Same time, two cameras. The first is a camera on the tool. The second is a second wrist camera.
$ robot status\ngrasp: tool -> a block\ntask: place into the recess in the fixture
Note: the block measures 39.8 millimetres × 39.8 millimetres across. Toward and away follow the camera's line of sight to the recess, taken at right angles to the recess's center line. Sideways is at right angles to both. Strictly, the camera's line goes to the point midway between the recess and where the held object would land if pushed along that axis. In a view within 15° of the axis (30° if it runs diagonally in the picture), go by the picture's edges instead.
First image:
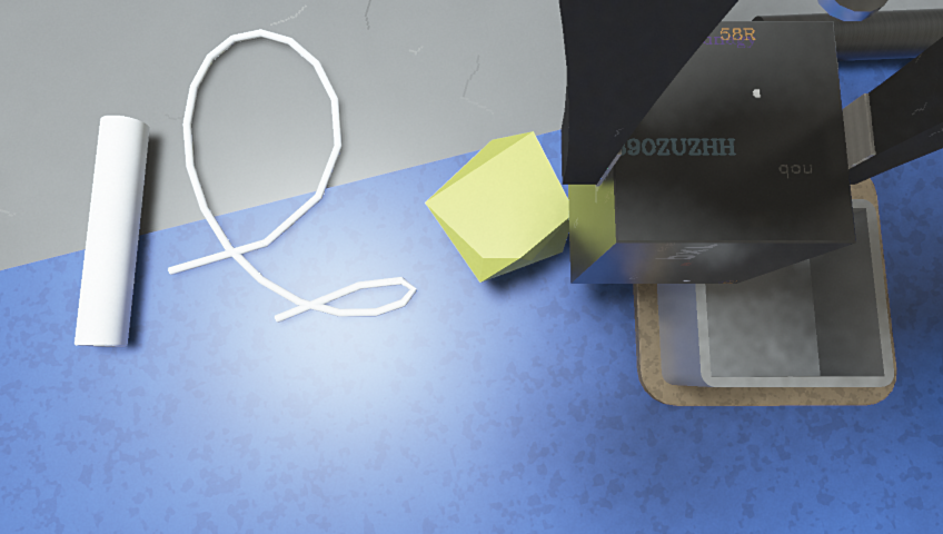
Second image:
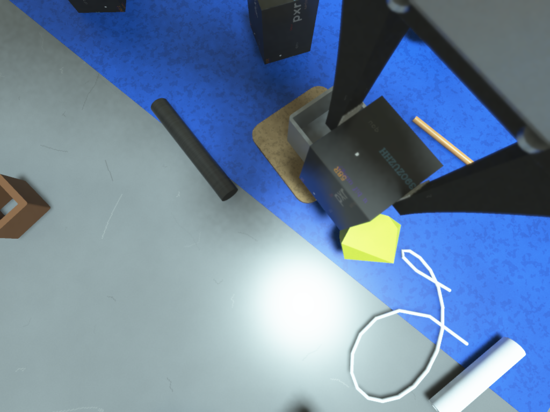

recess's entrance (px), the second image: (337, 124)
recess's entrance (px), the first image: (790, 290)
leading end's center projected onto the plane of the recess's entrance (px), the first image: (647, 205)

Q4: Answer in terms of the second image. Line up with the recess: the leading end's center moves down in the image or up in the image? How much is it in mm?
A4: 40 mm up
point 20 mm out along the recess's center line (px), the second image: (346, 107)
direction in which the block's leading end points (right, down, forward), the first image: [0.00, 0.17, 0.99]
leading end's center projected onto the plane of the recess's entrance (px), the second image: (344, 185)
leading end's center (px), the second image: (345, 184)
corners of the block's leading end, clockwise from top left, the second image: (299, 177), (350, 141), (391, 191), (339, 230)
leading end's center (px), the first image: (649, 204)
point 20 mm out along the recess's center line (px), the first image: (837, 278)
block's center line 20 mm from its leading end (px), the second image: (355, 175)

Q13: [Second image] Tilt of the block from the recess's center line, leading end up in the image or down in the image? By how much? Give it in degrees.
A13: 0°

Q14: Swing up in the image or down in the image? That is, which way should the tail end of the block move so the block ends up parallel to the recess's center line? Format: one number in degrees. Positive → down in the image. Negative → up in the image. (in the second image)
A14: 0
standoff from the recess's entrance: 1 mm
